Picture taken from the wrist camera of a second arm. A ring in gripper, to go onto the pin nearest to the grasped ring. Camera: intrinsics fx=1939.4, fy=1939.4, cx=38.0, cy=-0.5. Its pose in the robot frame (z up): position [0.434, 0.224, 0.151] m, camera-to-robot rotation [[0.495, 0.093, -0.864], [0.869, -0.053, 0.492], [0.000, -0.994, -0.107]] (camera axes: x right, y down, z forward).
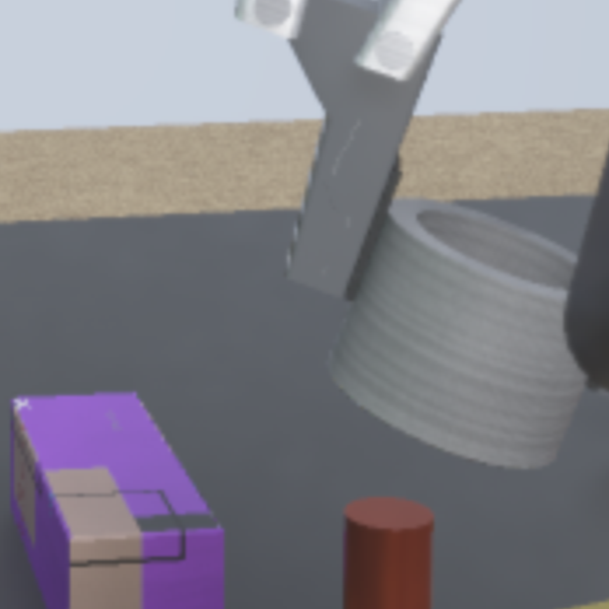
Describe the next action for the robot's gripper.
Tilt the ring's top 19° left, pivoting on its lower end. Shift the ring 0.0059 m left. Then guide it straight on.
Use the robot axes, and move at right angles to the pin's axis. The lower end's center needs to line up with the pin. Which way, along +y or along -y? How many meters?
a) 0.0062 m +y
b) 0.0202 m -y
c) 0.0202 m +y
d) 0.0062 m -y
d
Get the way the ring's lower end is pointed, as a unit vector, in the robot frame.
[-0.24, -0.22, -0.95]
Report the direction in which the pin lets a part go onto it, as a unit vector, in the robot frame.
[0.00, 0.00, -1.00]
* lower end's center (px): [440, 407]
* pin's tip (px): [388, 512]
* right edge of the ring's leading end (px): [554, 451]
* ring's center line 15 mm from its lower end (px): [483, 297]
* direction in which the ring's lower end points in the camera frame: [-0.31, 0.93, 0.20]
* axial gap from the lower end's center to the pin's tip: 0.0129 m
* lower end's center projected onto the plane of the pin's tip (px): [437, 508]
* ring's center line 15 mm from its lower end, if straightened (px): [442, 288]
